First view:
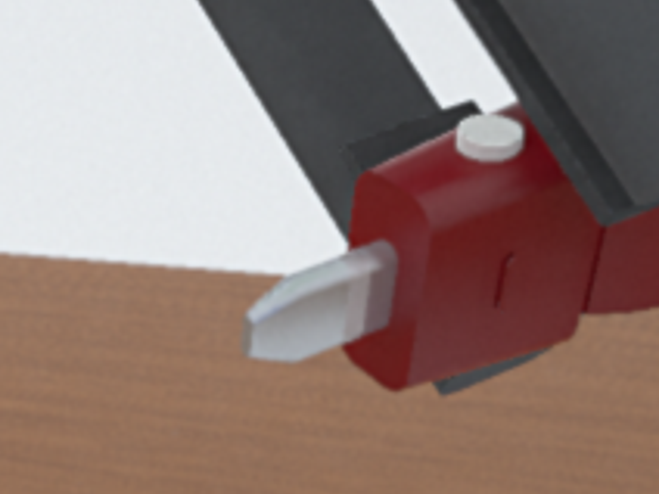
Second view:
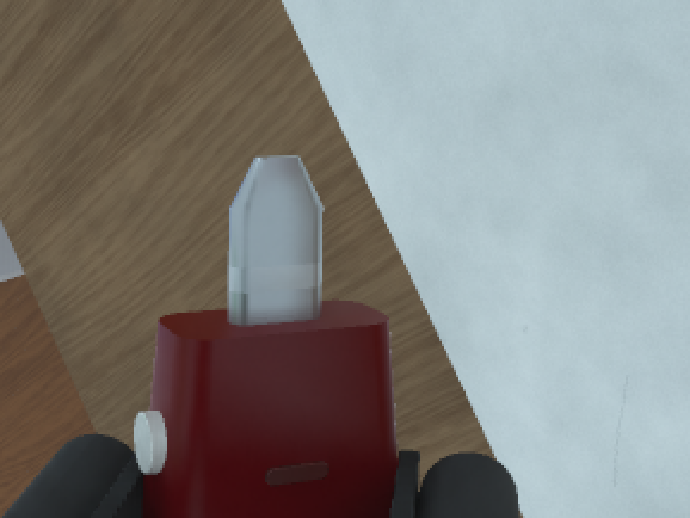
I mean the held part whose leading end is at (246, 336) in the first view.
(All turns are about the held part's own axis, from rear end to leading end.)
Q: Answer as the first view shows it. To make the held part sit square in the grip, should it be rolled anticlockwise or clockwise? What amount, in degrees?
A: 29° clockwise
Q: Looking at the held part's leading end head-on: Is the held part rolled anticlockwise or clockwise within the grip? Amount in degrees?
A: 29° anticlockwise
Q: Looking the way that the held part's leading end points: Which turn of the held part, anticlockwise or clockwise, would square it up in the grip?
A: anticlockwise
